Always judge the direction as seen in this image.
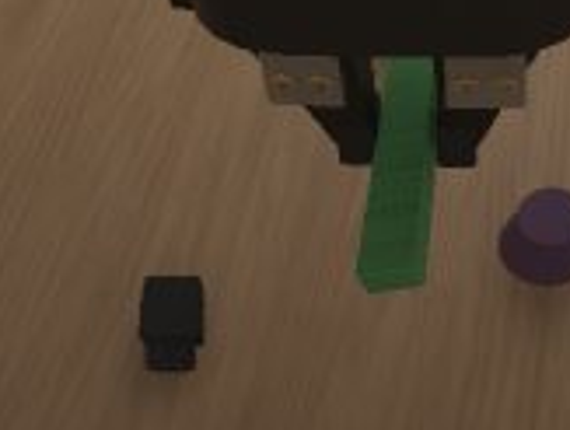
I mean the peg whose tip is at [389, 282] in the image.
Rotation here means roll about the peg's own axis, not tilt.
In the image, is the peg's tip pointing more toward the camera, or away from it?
toward
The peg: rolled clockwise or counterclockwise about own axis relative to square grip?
counterclockwise
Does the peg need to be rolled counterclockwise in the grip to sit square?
no
